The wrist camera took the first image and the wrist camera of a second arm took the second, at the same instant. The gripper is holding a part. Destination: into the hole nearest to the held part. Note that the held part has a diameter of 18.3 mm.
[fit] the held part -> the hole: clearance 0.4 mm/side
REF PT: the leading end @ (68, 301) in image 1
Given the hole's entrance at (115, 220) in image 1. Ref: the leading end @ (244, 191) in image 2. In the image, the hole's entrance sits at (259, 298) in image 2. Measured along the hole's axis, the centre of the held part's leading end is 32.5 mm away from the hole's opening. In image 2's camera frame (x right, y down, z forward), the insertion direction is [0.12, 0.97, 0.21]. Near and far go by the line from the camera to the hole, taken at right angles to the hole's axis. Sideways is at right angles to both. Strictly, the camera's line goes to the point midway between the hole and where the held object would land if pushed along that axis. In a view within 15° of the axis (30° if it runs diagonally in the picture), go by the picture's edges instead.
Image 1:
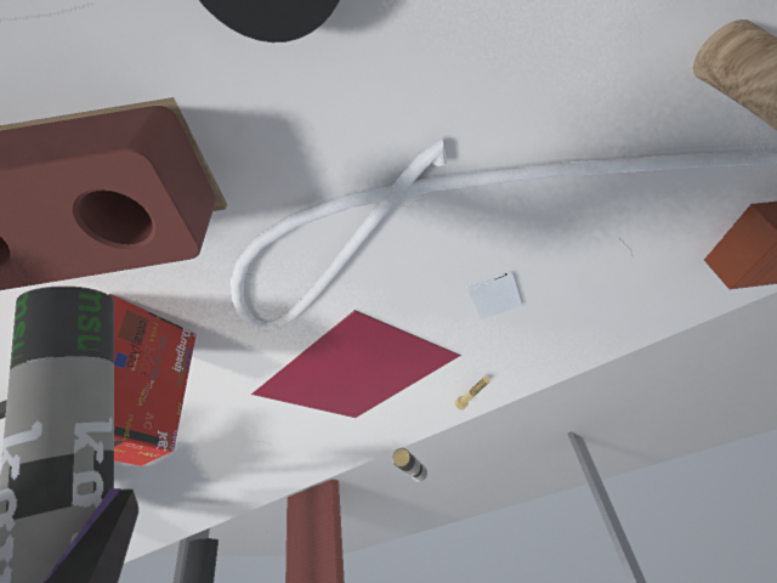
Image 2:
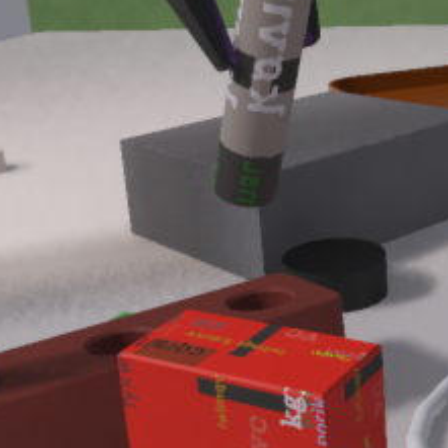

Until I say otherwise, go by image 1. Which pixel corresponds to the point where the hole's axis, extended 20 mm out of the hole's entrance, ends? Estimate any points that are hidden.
(88, 266)

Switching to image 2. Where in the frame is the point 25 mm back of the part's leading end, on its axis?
(257, 113)

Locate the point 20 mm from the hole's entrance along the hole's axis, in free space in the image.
(250, 233)

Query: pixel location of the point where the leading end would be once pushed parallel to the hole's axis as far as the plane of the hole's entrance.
(259, 298)

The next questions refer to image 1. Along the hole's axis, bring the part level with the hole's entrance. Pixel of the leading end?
(115, 220)

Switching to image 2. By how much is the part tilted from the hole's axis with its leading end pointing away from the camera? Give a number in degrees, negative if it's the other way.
+20.1

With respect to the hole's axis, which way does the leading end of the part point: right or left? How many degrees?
left, 14.5°

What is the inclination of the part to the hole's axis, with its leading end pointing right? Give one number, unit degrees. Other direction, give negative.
-14.5

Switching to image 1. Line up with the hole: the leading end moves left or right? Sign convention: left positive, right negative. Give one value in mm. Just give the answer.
0
